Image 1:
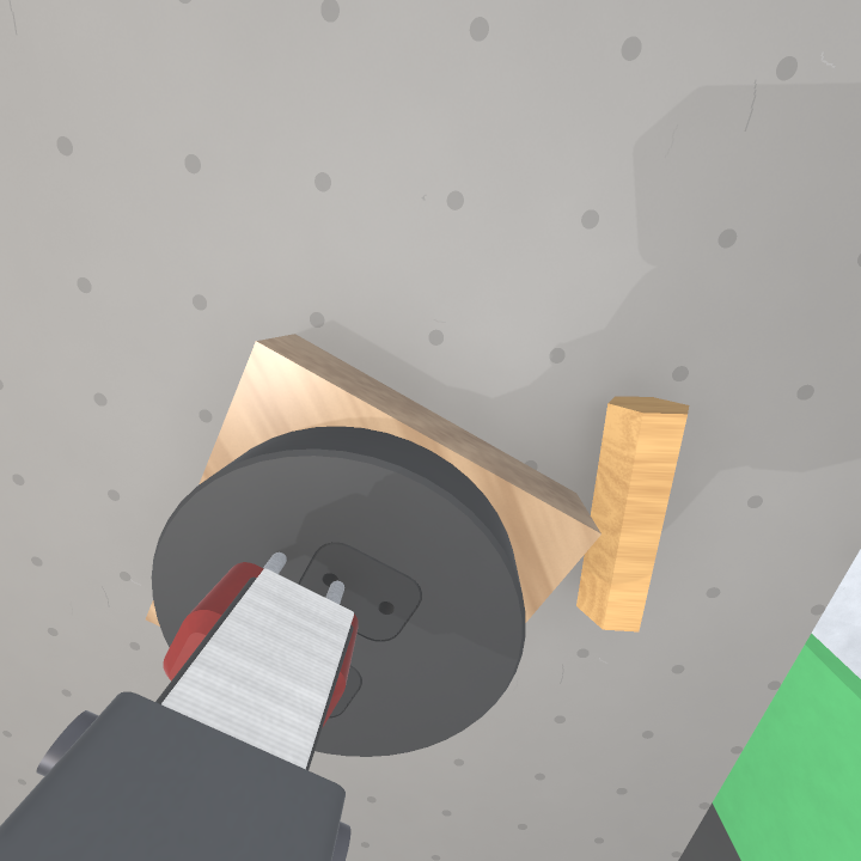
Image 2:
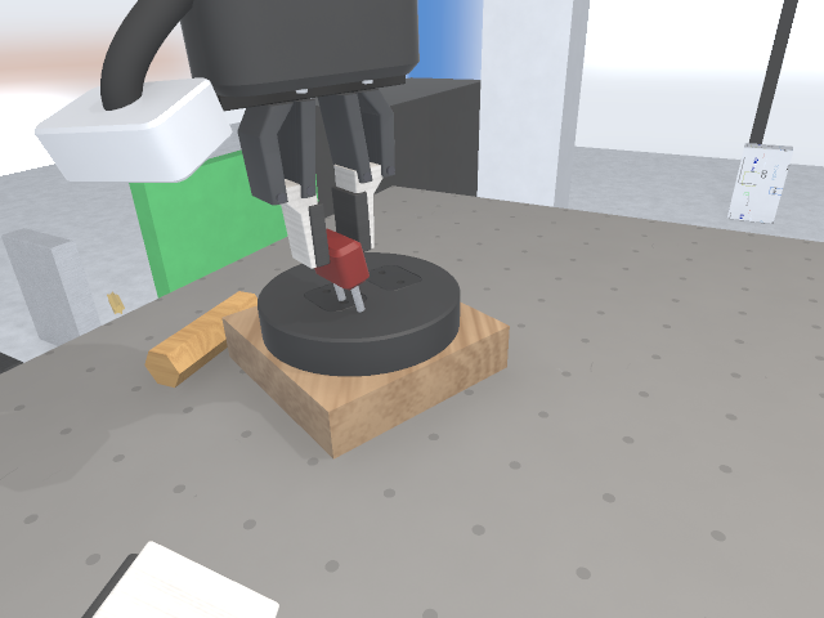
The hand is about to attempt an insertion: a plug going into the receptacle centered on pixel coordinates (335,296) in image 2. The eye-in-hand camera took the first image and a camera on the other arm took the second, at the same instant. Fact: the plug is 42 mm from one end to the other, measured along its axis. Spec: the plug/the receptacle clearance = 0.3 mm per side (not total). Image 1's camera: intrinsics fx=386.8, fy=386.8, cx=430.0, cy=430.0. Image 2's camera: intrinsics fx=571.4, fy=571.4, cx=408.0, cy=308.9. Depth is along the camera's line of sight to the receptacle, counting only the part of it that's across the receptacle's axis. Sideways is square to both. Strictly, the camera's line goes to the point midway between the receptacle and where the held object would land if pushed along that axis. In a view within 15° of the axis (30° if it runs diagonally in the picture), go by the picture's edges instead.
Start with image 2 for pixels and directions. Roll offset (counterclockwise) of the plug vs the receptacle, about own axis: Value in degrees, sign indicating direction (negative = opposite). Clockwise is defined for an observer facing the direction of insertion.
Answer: 0.0

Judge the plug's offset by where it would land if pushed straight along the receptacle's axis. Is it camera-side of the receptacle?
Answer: Yes.

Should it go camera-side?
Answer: No.

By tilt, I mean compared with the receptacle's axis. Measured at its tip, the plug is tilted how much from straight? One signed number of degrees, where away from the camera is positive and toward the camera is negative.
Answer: +5.2°

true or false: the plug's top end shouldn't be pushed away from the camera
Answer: false

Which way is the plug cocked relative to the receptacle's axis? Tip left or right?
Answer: right
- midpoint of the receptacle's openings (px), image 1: (358, 594)
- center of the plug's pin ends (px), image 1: (308, 572)
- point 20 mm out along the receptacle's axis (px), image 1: (338, 650)
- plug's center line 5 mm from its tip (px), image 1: (304, 581)
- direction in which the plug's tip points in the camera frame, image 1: [-0.05, -0.15, 0.99]
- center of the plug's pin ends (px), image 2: (351, 304)
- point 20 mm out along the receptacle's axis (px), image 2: (332, 264)
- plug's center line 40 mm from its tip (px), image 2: (332, 242)
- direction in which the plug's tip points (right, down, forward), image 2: [0.19, 0.81, 0.55]
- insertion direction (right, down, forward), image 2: [0.02, 0.89, 0.46]
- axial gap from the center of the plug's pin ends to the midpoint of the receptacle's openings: 0.7 mm
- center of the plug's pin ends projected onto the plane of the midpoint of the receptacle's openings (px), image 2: (351, 305)
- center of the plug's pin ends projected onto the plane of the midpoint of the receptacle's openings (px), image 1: (309, 571)
